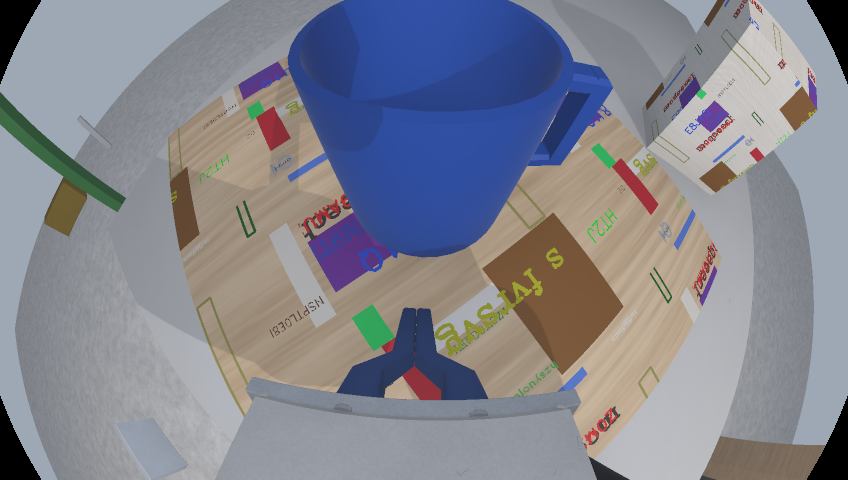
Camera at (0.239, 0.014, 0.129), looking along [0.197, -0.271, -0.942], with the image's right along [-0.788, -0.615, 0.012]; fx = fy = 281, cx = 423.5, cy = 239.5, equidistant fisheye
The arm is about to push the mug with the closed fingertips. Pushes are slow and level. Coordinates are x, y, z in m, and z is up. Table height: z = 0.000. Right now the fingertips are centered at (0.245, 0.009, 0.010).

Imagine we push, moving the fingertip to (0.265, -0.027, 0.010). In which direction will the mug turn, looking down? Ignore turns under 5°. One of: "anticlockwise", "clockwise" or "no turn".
no turn
